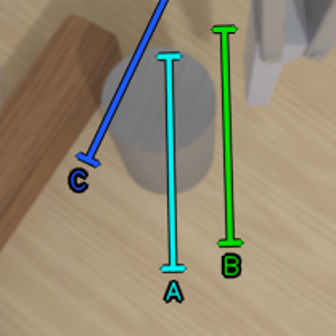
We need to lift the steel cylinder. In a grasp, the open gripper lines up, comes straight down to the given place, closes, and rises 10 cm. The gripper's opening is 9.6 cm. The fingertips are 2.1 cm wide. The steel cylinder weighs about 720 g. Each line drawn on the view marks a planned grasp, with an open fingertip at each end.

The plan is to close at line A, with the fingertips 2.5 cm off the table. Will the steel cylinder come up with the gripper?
Yes
